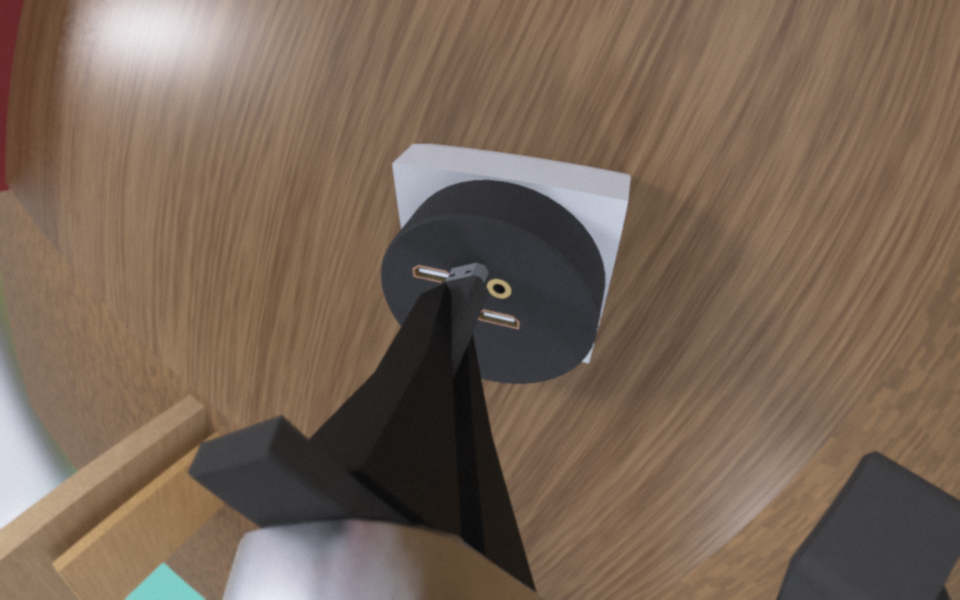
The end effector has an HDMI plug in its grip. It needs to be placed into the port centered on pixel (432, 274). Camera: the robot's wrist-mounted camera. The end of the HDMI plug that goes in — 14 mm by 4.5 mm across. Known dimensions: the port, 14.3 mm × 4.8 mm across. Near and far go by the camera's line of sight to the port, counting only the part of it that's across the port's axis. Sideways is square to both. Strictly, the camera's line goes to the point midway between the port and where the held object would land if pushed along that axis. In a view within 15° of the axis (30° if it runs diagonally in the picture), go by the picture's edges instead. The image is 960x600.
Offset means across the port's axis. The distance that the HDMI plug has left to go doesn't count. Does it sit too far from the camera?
No.

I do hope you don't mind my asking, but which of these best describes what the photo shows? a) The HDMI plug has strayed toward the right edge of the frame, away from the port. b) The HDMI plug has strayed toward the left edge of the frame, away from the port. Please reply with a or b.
a

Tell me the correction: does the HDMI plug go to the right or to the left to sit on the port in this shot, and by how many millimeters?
To the left, 9 millimeters

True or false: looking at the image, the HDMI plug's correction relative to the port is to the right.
False

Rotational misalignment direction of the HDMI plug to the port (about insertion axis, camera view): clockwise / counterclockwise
counterclockwise

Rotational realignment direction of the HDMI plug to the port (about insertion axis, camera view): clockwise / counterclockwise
clockwise
